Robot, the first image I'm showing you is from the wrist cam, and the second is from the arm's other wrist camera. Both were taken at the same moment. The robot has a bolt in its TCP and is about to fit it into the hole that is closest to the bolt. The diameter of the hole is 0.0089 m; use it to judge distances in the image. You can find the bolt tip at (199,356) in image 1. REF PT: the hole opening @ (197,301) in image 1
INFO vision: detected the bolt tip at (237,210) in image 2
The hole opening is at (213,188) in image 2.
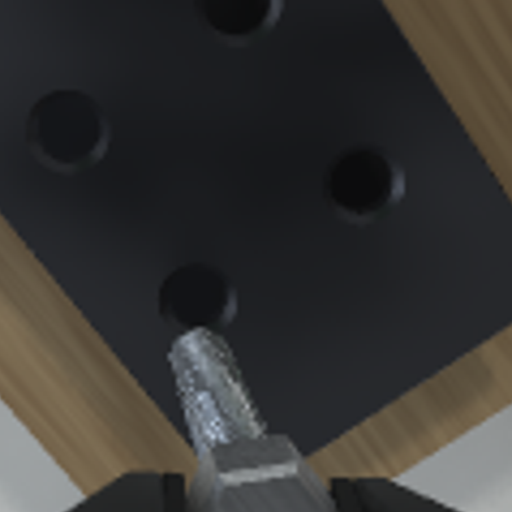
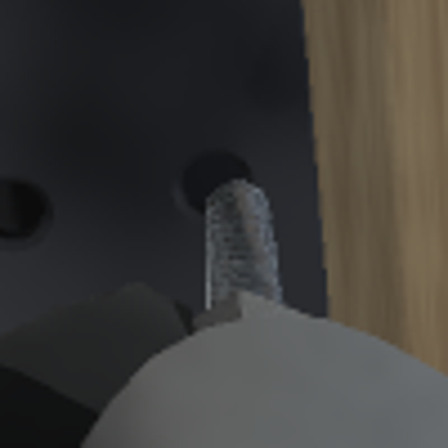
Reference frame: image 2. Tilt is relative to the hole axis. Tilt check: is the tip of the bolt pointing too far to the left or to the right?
right
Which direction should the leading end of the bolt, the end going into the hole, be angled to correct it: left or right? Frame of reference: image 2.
left
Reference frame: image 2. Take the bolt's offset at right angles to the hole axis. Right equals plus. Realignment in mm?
-2.3 mm
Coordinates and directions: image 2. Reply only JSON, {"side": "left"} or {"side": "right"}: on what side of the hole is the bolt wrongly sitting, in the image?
{"side": "right"}
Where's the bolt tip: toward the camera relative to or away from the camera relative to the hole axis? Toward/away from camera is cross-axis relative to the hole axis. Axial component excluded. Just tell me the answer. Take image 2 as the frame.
Toward
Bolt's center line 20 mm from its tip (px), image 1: (222,416)
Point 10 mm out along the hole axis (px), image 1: (201,324)
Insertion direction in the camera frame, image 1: [-0.01, -0.33, 0.94]
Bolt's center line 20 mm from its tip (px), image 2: (241,273)
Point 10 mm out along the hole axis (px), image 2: (219,214)
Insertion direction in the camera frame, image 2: [-0.01, -0.33, 0.94]
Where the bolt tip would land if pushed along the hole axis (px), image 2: (227,172)
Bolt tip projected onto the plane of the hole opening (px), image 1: (194,320)
